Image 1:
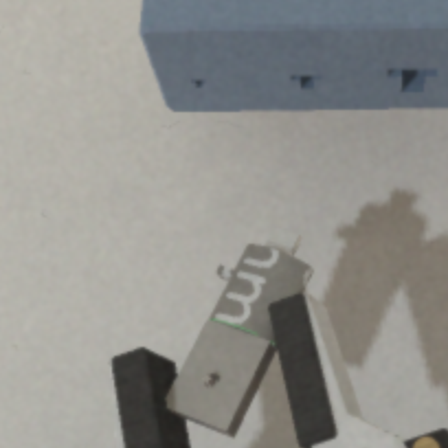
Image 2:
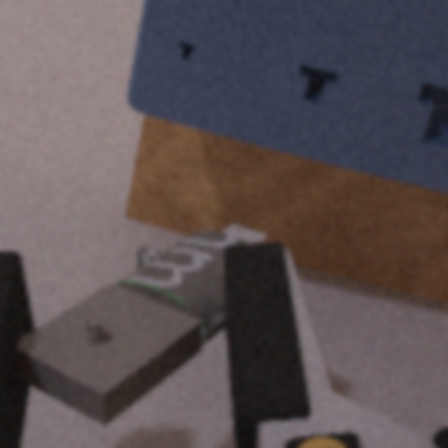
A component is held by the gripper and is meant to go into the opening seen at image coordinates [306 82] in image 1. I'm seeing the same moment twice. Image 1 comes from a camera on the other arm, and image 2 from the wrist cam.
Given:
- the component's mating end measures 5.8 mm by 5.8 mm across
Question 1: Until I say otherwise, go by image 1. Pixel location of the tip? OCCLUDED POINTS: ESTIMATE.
(291, 235)
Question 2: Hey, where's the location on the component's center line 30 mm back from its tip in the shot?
(222, 374)
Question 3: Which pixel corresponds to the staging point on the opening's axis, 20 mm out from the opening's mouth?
(304, 174)
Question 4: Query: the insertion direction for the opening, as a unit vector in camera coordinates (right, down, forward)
[-0.04, -0.87, 0.49]
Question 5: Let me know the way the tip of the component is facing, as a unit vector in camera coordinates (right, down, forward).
[0.37, -0.79, 0.48]
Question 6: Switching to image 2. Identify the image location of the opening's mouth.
(315, 86)
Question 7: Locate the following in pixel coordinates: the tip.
(250, 246)
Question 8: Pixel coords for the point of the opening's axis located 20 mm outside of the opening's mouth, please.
(302, 147)
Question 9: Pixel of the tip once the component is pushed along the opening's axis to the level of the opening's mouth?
(277, 150)
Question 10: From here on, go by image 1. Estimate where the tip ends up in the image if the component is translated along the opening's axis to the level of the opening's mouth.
(294, 111)
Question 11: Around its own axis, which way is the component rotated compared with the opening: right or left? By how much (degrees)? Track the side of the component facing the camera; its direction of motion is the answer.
left, 13°
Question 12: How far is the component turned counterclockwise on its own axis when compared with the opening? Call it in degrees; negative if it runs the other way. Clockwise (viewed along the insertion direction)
13
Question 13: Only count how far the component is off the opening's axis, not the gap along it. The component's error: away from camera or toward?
Away from the camera.
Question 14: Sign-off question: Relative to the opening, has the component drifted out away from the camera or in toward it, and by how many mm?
Out away from the camera, 14 mm
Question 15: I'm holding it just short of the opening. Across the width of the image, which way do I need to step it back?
To the right.
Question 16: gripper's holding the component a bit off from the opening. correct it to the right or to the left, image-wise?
to the right
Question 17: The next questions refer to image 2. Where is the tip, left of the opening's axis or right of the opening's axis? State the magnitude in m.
left, 0.004 m
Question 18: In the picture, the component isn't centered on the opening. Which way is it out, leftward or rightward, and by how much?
Leftward, 4 mm
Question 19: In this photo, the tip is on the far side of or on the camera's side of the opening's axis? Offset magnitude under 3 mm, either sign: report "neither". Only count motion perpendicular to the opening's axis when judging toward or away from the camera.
far side
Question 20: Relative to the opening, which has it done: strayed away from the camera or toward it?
away
